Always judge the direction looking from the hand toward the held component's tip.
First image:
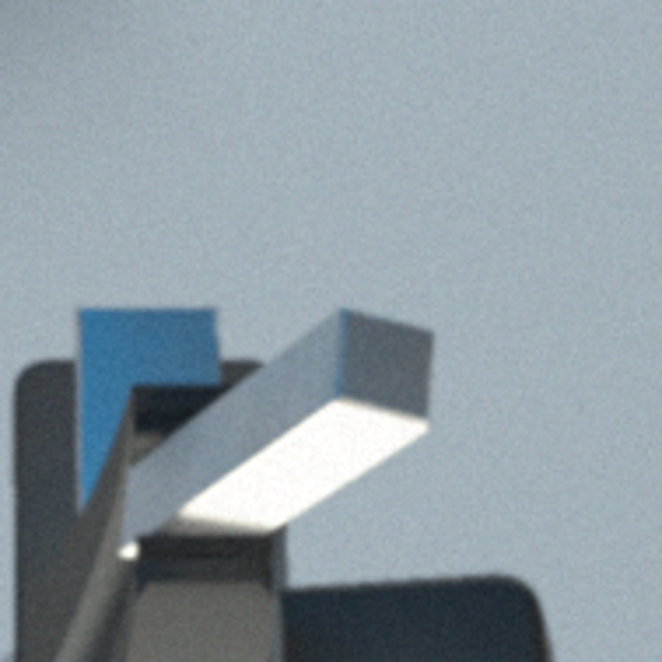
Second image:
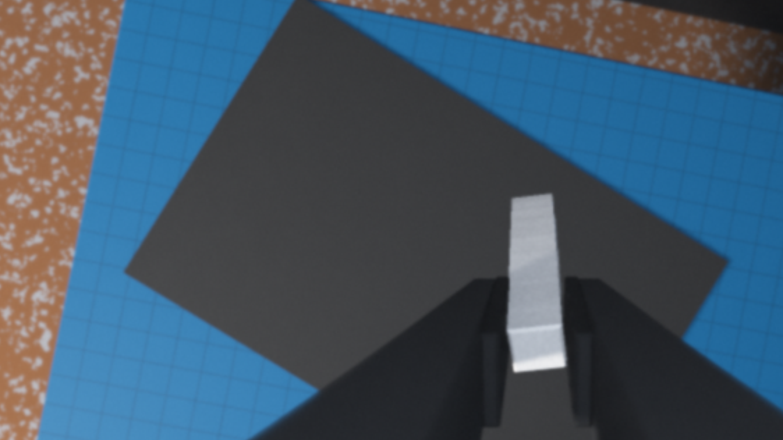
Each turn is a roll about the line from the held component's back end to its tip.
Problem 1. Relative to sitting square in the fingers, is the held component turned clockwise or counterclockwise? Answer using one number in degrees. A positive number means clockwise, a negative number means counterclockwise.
-7.0
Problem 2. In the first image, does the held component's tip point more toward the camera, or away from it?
toward
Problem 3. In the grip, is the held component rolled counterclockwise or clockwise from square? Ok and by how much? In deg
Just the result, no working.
7.0 degrees counterclockwise
